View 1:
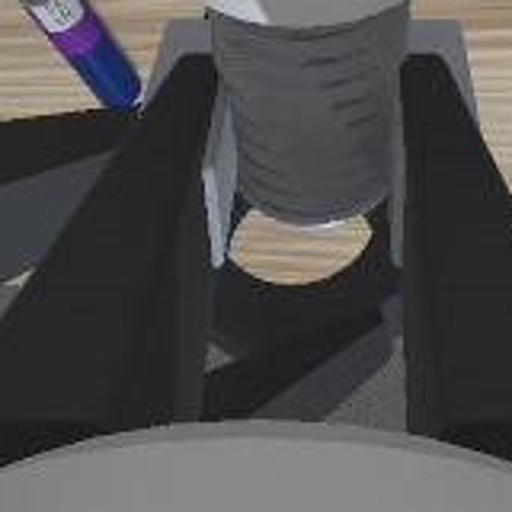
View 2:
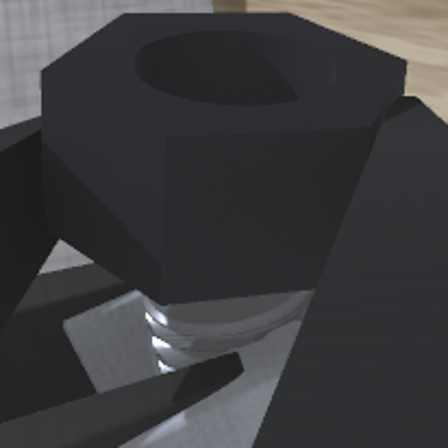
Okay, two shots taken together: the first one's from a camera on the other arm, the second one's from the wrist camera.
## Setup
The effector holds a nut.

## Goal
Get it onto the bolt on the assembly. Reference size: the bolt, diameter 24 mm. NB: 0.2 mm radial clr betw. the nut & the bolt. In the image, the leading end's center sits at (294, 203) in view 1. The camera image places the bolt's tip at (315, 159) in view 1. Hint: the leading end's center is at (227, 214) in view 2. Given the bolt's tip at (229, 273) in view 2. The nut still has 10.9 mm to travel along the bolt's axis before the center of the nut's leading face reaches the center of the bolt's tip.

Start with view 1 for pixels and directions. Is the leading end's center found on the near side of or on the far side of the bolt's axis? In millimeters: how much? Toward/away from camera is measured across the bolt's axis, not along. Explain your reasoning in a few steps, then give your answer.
View 1: leading end at (294, 203), bolt at (315, 159)
View 2: leading end at (227, 214), bolt at (229, 273)
Let g be the gap along the axis, d the offset away from view 1's camera, and s the offset to the right in view 1
s ≈ -3.3 mm
In view 1 it looks 6.1 mm out along the axis: 0.62 g - 0.78 d - 0.02 s = 6.1
In view 2 it looks 7.2 mm out along the axis: 0.83 g + 0.01 d + 0.56 s = 7.2
Solving: g = 10.9 mm, d = 0.9 mm
Answer: Far side, 0.9 mm

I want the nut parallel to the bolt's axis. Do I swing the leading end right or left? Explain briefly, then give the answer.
Leading end at (294, 203)
20 mm back along its center line: (302, 255)
If it were straight, that would be at (300, 276)
The difference has a component of 3.2 px right
At about 6.18 px/mm, that's 3.2 / 6.18 = 0.5 mm
Its rear end leans asin(0.5 / 20) = 1° that way, so its leading end points left
Answer: Right

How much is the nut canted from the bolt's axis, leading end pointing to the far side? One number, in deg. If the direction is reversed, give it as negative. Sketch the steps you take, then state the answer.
Leading end at (294, 203)
20 mm back along its center line: (302, 255)
If it were straight, that would be at (300, 276)
The difference has a component of 20.1 px to the far side
At about 5.37 px/mm, that's 20.1 / 5.37 = 3.7 mm
Its rear end leans asin(3.7 / 20) = 11° that way, so its leading end points to the near side
Answer: -11

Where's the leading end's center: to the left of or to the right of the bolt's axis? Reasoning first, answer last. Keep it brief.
Leading end at (294, 203), bolt at (315, 159)
Gap along the axis ≈ 10.9 mm
Pushed straight on, it lands at (291, 155)
Its miss has a component of 23.7 px left
Scale that way ≈ 7.27 px/mm
Offset = 23.7 / 7.27 = 3.3 mm
Answer: Left
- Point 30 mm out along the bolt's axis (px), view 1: (320, 277)
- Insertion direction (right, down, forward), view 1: [0.00, -0.72, -0.69]
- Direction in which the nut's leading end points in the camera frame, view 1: [-0.01, -0.58, -0.82]
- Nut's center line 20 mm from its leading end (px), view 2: (235, 68)
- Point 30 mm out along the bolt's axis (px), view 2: (195, 69)
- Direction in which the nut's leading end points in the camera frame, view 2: [-0.12, 0.93, 0.34]
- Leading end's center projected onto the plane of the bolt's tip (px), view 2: (238, 285)
